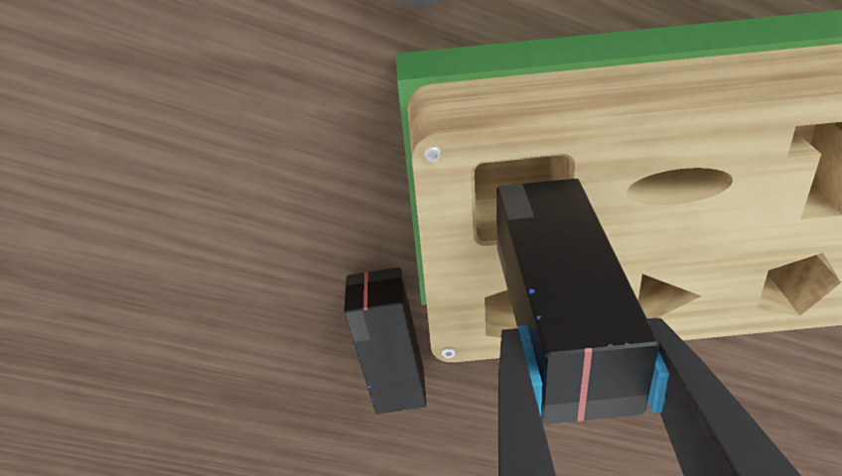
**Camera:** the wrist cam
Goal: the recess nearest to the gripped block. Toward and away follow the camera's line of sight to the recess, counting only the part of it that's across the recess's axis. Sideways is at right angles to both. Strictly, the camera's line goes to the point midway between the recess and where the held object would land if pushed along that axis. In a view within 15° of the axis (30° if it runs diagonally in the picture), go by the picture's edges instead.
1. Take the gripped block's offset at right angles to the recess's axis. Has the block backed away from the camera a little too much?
Yes
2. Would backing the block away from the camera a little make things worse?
Yes
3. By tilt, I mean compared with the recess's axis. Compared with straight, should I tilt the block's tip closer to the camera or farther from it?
Farther from the camera.
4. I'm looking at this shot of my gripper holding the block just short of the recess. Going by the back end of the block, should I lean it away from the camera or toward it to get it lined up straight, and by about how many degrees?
Toward the camera, 2°
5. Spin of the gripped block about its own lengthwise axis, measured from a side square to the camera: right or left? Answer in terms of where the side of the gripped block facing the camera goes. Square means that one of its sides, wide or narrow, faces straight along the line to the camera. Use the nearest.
right
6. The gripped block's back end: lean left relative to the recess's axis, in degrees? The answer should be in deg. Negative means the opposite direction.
0
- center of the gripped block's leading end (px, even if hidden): (536, 215)
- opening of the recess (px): (522, 202)
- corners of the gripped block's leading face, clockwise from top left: (498, 186), (577, 178), (572, 241), (498, 249)
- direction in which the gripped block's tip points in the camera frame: [-0.06, -0.60, 0.80]
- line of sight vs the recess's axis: 35°
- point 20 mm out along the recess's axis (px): (536, 244)
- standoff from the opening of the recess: 2 mm
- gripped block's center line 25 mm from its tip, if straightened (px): (556, 271)
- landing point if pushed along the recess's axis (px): (535, 211)
